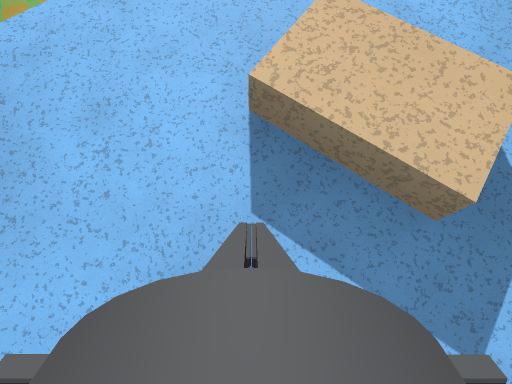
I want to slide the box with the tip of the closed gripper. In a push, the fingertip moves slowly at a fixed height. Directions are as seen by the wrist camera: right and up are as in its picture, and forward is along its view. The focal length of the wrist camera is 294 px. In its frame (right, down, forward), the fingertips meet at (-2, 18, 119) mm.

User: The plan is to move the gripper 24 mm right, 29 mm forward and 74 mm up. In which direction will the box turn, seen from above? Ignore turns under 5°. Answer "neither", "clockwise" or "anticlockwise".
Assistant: clockwise

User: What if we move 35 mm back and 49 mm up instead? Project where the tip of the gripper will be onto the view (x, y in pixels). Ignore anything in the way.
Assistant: (249, 84)
